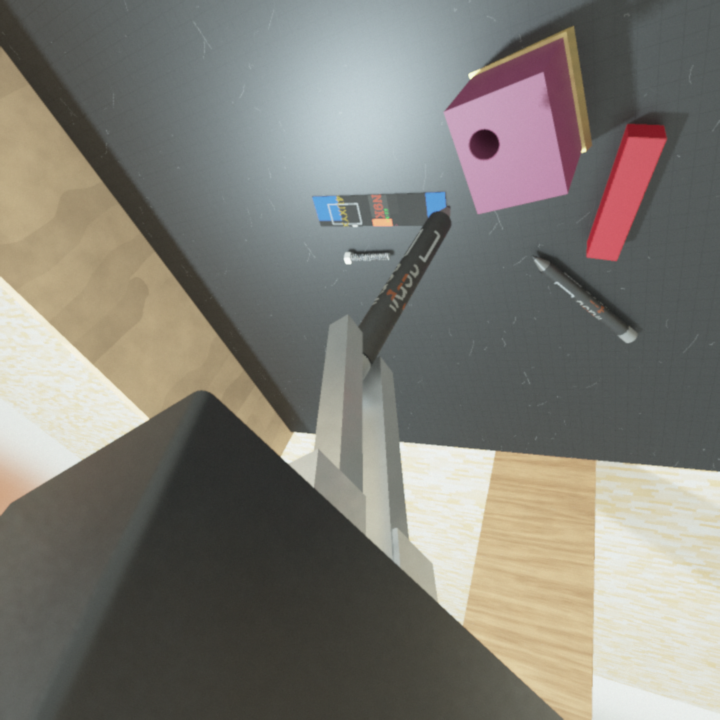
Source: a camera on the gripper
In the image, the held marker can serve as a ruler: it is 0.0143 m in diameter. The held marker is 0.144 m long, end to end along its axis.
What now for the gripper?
Move the held marker 2.5 mm away from the camera. Then slide it straight in.
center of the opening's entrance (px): (484, 145)
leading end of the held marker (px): (449, 206)
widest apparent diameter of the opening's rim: 31 px
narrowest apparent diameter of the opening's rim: 29 px
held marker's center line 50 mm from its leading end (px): (420, 254)
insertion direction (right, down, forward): [0.43, -0.71, 0.56]
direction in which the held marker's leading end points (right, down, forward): [0.42, -0.71, 0.56]
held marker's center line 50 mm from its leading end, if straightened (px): (420, 254)
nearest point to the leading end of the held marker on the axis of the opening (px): (445, 208)
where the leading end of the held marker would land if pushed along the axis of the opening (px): (487, 143)
